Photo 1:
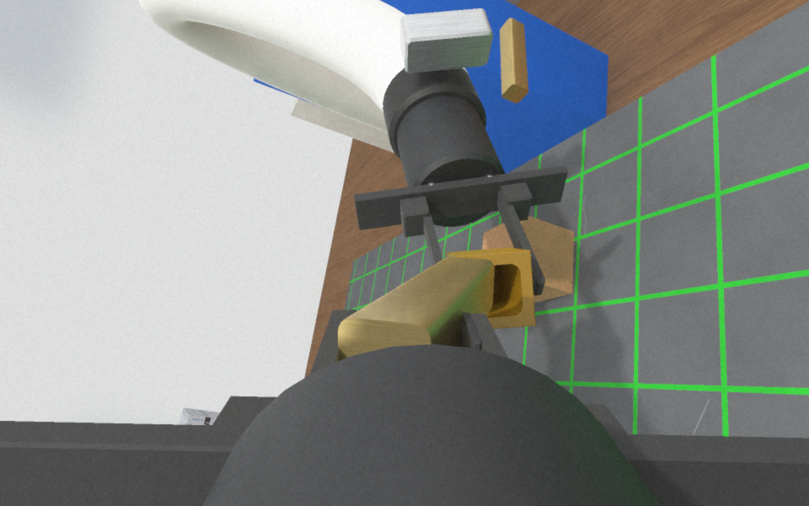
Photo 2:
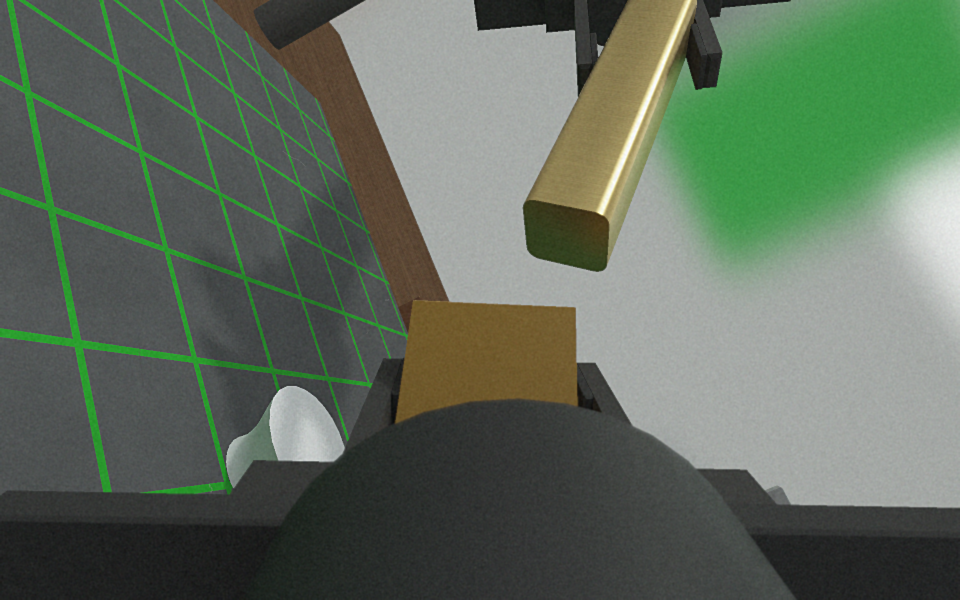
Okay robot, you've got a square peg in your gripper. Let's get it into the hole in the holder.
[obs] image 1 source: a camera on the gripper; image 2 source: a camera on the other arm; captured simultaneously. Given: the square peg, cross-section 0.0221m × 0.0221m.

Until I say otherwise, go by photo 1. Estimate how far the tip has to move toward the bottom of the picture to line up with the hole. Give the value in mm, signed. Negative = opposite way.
+6
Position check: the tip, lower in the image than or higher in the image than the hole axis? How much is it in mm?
6 mm higher
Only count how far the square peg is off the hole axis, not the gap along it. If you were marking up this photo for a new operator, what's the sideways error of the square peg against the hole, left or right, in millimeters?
Left, 17 mm
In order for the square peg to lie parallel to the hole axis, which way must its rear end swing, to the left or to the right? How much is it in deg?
18.4° right
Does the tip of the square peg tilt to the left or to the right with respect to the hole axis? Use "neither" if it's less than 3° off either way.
right
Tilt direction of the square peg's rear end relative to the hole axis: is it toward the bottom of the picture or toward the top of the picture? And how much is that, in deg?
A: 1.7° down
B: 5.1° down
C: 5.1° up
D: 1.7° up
B
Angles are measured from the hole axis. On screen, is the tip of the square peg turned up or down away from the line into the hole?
up
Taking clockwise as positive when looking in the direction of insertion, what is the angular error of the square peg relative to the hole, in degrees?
6.9°
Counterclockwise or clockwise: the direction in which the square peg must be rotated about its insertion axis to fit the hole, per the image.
counterclockwise
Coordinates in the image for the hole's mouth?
[495, 291]
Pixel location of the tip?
[466, 284]
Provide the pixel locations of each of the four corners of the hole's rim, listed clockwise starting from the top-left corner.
[467, 267], [519, 263], [523, 315], [471, 319]
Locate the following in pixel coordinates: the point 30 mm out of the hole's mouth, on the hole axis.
[509, 299]
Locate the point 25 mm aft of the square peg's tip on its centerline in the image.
[454, 296]
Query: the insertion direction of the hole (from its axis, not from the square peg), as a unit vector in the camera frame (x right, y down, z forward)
[-0.01, -0.04, 1.00]
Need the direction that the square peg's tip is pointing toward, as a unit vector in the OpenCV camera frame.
[0.31, -0.13, 0.94]
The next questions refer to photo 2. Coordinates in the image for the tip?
[565, 237]
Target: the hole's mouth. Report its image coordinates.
[494, 339]
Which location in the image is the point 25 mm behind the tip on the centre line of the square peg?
[593, 172]
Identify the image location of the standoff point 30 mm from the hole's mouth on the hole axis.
[500, 240]
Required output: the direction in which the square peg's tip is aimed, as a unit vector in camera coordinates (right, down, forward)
[-0.39, 0.77, -0.51]
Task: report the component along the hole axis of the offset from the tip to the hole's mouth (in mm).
26
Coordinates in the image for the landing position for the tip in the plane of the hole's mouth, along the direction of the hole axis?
[565, 328]
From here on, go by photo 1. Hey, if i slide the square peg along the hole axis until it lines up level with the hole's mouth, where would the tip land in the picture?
[459, 278]
